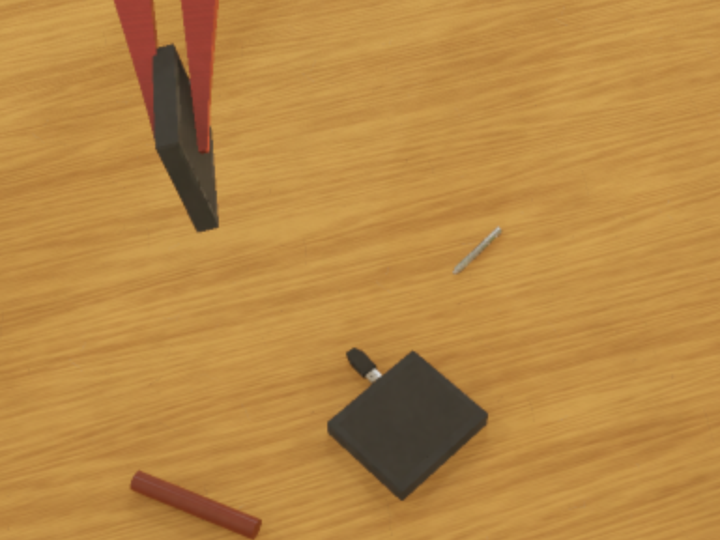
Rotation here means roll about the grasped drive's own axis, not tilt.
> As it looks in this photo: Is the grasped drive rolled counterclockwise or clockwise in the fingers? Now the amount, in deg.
counterclockwise, 10 deg
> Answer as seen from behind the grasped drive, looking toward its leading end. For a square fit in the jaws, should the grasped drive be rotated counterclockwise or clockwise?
counterclockwise
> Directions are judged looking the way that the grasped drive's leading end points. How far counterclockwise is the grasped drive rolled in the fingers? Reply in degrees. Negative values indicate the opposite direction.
-10
